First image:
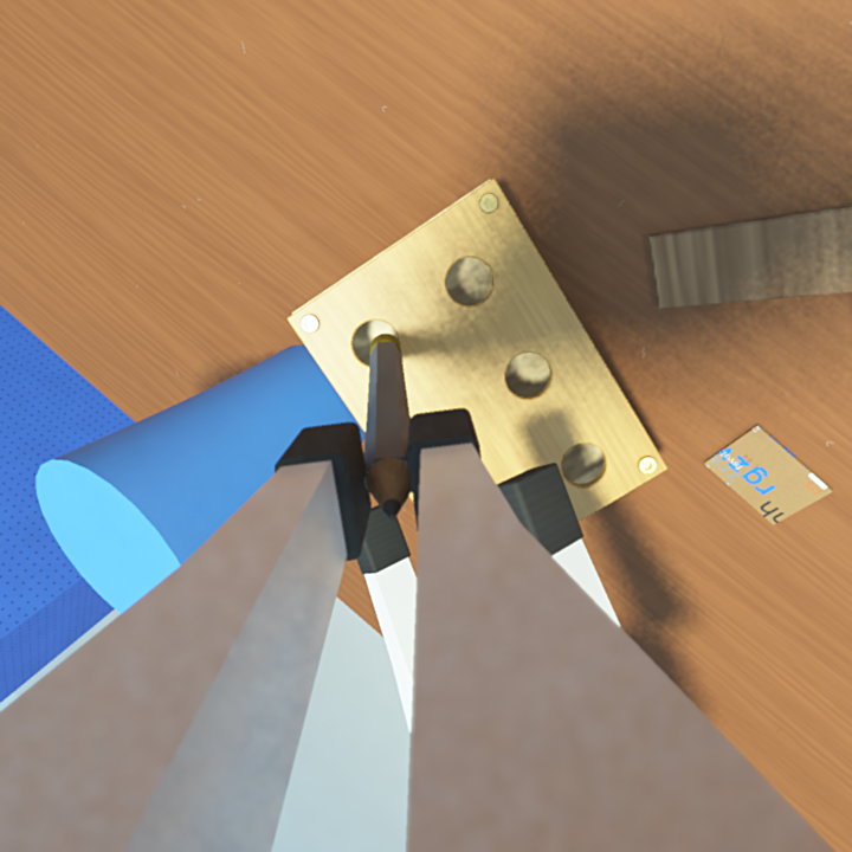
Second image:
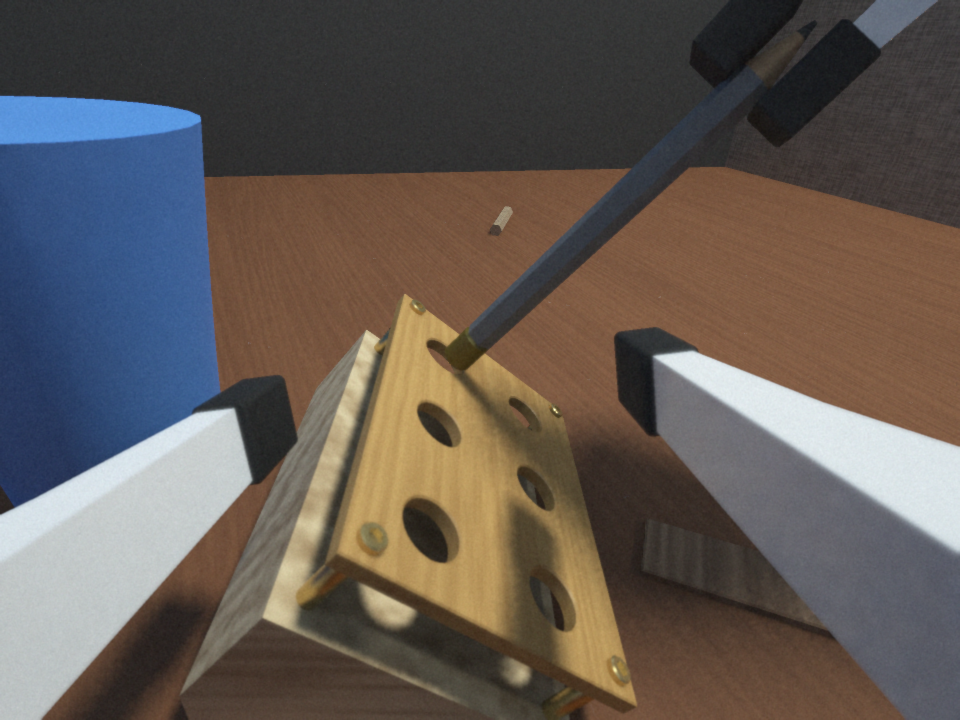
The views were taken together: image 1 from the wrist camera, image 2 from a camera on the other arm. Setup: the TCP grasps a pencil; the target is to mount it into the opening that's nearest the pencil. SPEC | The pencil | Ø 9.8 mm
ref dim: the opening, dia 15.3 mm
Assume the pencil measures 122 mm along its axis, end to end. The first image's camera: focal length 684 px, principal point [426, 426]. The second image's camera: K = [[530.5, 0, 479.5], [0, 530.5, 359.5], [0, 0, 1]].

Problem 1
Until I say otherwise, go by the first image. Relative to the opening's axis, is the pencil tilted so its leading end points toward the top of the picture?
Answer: yes
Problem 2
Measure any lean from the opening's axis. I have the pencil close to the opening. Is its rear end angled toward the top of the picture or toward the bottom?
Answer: Bottom
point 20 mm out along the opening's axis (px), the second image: [486, 314]
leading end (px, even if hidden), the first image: [385, 347]
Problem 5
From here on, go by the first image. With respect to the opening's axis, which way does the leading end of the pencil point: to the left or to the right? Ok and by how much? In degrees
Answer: left, 4°
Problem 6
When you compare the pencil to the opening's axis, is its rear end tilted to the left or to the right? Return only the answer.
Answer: right
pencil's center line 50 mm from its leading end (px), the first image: [387, 389]
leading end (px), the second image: [454, 360]
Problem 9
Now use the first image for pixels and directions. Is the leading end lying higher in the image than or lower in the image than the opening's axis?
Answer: lower
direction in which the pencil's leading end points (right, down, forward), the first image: [-0.06, -0.32, 0.94]
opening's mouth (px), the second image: [445, 356]
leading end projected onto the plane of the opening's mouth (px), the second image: [451, 364]
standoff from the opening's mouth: 2.0 mm
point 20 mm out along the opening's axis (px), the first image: [370, 350]
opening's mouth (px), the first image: [375, 343]
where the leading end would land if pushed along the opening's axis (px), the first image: [385, 346]
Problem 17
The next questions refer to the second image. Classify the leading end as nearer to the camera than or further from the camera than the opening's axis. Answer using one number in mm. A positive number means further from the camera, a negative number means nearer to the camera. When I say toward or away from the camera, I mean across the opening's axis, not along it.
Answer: -1.7
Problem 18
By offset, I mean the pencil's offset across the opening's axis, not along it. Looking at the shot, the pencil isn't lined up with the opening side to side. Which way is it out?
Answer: Right
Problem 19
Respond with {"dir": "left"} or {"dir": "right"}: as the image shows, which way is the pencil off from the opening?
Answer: {"dir": "right"}
